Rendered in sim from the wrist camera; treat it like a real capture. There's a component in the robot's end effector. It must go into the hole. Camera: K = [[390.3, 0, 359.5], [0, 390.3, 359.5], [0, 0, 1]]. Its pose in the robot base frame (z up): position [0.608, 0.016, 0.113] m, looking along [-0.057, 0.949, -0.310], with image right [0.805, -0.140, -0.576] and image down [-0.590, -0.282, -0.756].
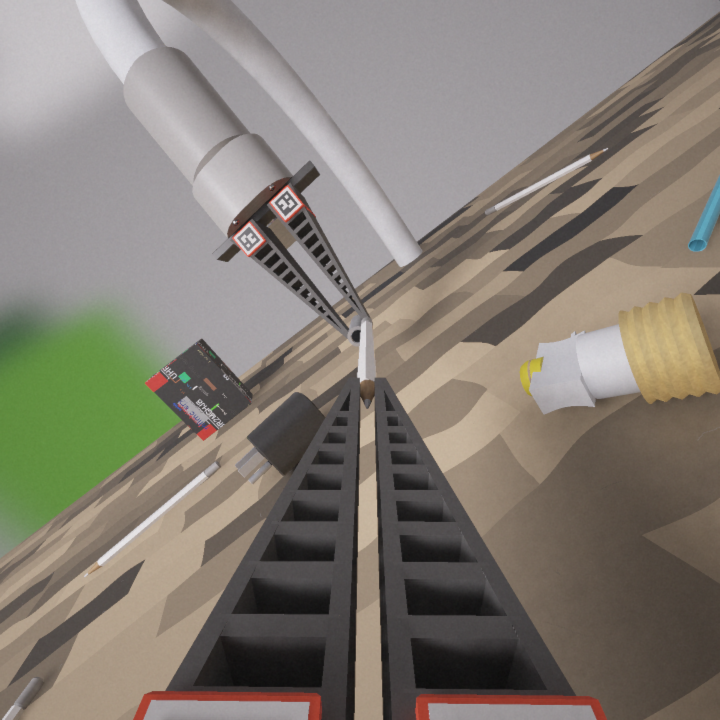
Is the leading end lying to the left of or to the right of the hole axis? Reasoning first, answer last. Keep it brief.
Leading end at (367, 322), hole at (357, 336)
Gap along the axis ≈ 1.6 mm
Pushed straight in, it lands at (367, 322)
Its miss has a component of 9.1 px to the right
Scale that way ≈ 1.53 px/mm
Offset = 9.1 / 1.53 = 5.9 mm
Answer: Right
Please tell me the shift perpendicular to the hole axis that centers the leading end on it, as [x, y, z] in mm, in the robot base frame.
[-10.3, 0.7, -4.2]
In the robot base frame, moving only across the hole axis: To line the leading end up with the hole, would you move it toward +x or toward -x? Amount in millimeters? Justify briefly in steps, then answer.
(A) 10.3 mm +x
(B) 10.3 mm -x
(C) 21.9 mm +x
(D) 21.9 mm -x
Move to the right ≈ -6.0 mm, along [0.80, -0.16, -0.57]
Move toward the bottom of the picture ≈ 9.5 mm, along [-0.58, -0.02, -0.81]
x: -6.0 × 0.8 + 9.5 × -0.58 = -10.3 mm
Answer: B
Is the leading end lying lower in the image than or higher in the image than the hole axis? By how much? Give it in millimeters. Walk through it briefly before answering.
Leading end at (367, 322), hole at (357, 336)
Gap along the axis ≈ 1.6 mm
Pushed straight in, it lands at (367, 322)
Its miss has a component of 14.2 px toward the top of the picture
Scale that way ≈ 1.5 px/mm
Offset = 14.2 / 1.5 = 9.5 mm
Answer: Higher, 9.5 mm
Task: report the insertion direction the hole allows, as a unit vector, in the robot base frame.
[0.12, 0.99, -0.11]
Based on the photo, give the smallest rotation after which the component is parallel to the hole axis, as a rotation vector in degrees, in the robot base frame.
[0, 0, 0]
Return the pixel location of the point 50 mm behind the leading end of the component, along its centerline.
(367, 339)
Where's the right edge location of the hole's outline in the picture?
(364, 336)
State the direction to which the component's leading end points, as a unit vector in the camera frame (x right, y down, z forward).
[0.02, -0.27, 0.96]
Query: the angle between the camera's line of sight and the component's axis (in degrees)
10°
